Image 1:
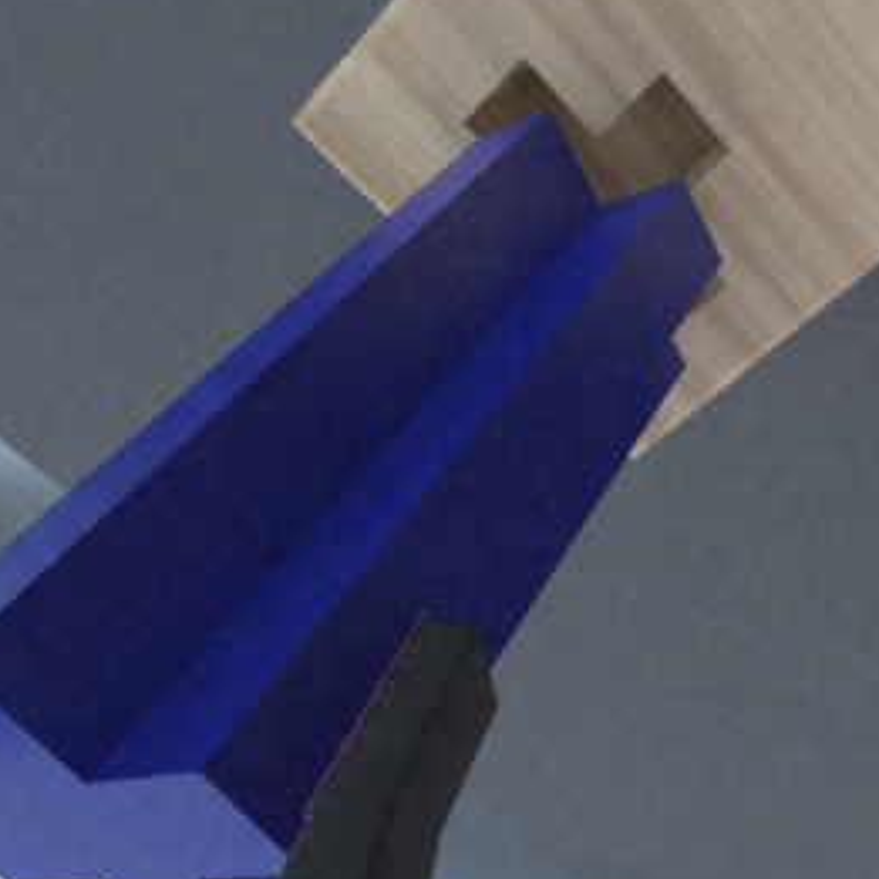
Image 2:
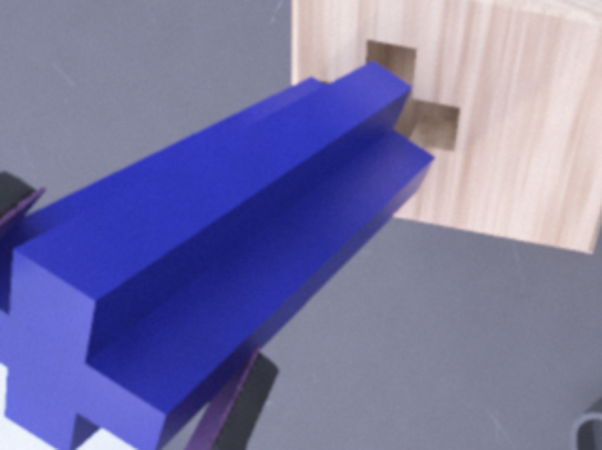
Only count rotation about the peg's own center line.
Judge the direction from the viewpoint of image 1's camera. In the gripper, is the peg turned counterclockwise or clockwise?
counterclockwise
